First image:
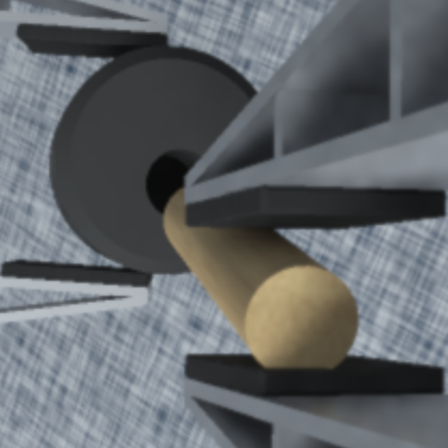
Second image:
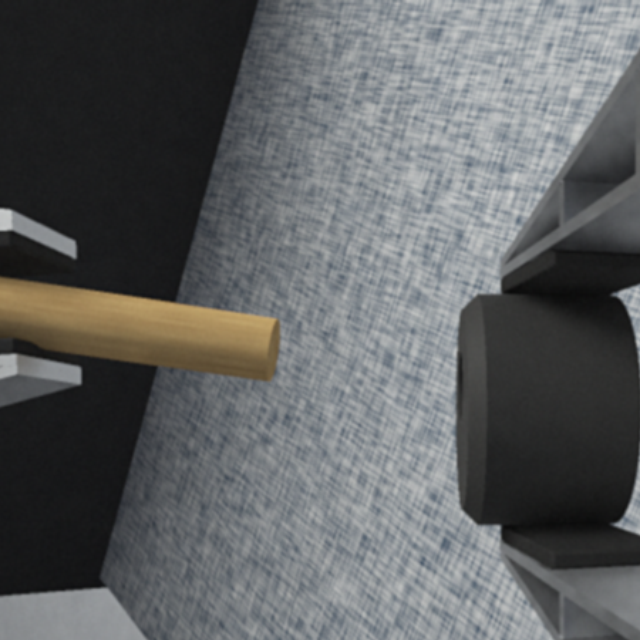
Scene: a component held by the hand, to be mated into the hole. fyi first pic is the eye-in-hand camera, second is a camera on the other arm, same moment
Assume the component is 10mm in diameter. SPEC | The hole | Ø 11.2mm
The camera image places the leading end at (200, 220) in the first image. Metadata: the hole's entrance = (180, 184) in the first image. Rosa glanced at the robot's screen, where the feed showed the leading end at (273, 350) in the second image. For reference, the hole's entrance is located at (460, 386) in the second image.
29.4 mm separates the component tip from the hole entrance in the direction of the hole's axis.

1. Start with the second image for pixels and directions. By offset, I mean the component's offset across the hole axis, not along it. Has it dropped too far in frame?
No

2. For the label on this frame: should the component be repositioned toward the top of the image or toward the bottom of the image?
Bottom

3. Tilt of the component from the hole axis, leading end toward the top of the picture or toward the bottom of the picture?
down

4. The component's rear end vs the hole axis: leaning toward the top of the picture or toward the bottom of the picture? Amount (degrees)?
up, 8°

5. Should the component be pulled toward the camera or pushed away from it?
pushed

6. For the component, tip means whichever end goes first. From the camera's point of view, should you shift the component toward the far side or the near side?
The far side
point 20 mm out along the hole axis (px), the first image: (201, 181)
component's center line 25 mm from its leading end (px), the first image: (232, 252)
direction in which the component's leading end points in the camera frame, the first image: [-0.11, -0.21, 0.97]
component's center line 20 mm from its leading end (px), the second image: (143, 331)
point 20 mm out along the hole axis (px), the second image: (335, 386)
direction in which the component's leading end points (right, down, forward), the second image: [0.99, 0.14, 0.08]
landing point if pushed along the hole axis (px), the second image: (461, 351)
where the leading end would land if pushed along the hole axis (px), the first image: (169, 219)

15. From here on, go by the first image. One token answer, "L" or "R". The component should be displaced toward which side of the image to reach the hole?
R

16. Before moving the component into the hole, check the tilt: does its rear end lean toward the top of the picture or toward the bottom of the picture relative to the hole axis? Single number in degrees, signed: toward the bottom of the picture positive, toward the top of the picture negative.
8
